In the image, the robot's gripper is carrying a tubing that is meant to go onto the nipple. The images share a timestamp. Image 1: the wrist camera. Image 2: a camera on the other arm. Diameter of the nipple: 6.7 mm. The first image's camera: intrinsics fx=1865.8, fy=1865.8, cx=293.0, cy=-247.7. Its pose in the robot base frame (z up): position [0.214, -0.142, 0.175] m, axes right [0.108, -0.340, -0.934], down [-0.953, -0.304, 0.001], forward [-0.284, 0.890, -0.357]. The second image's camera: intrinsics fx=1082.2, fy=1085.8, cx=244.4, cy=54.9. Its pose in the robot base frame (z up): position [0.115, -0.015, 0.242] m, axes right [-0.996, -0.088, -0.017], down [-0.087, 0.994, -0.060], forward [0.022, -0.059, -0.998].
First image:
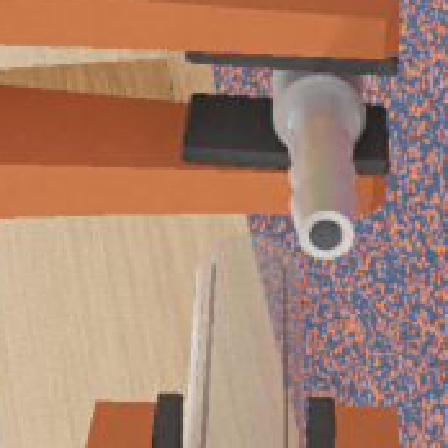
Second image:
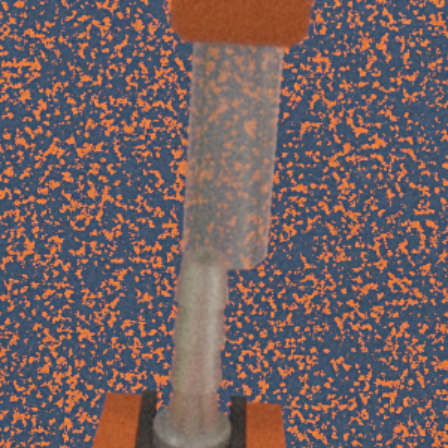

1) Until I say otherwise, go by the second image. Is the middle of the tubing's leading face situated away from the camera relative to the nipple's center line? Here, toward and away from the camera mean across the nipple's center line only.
No
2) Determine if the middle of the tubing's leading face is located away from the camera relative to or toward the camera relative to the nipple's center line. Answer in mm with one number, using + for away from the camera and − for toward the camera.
-7.2
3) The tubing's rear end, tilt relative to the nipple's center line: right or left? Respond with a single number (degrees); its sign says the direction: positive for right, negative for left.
-1
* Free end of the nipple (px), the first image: (326, 235)
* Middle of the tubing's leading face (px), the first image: (248, 277)
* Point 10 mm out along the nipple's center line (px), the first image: (329, 294)
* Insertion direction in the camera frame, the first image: [-0.01, -0.29, 0.96]
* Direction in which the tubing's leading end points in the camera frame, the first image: [-0.01, -0.28, 0.96]
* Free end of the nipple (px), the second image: (204, 256)
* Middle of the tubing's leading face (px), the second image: (224, 252)
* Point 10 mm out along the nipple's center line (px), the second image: (210, 180)
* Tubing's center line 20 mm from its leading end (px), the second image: (235, 86)
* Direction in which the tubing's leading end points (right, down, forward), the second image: [-0.07, 0.96, 0.28]
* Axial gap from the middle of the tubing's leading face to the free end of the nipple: 4.3 mm
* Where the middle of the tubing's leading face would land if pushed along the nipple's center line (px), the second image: (221, 286)
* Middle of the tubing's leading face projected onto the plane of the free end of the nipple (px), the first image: (249, 252)
